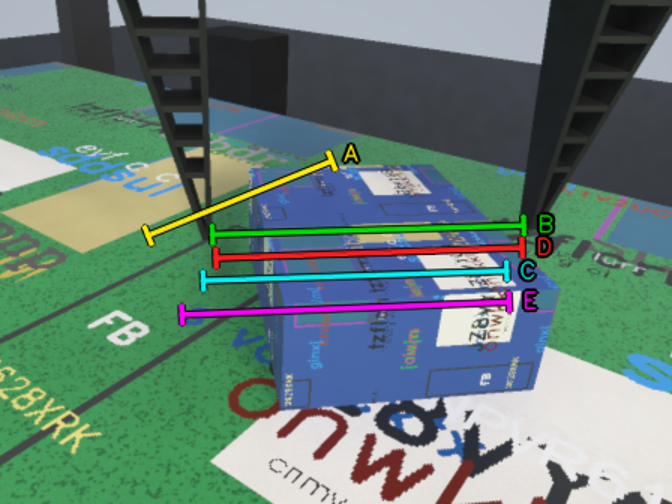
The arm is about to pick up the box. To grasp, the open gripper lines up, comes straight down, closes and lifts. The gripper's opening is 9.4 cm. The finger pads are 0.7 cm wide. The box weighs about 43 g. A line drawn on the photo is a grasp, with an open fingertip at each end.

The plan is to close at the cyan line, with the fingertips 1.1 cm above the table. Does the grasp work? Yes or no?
Yes
